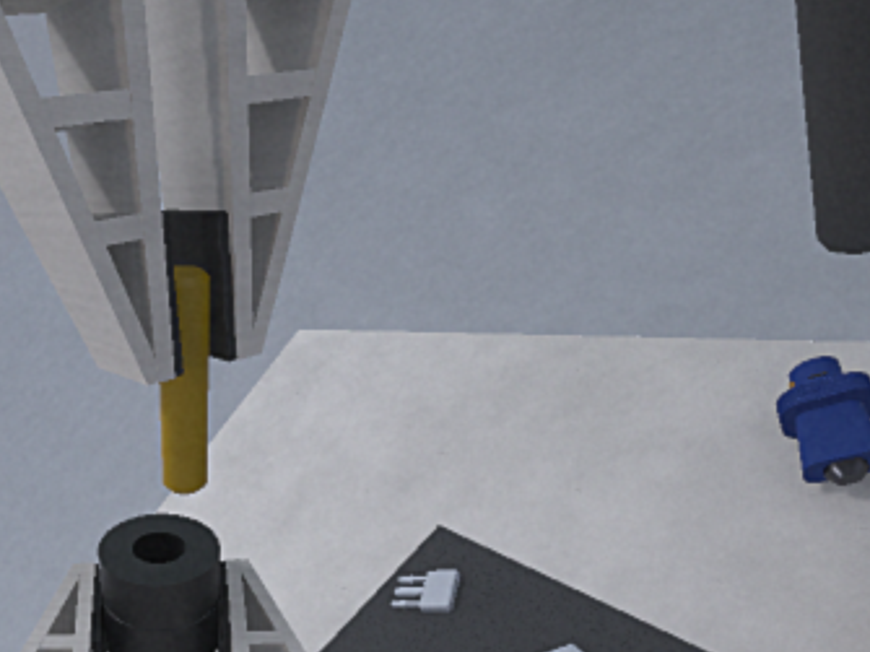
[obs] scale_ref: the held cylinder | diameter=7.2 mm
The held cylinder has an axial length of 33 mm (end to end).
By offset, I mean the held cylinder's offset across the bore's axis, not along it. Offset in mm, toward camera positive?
3.5 mm

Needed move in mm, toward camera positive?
-3.5 mm

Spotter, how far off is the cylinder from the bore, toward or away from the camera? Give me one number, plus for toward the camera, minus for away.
+3.5 mm

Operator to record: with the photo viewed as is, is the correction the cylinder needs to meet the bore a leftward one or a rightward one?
Leftward

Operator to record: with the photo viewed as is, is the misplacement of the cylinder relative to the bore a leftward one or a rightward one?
Rightward
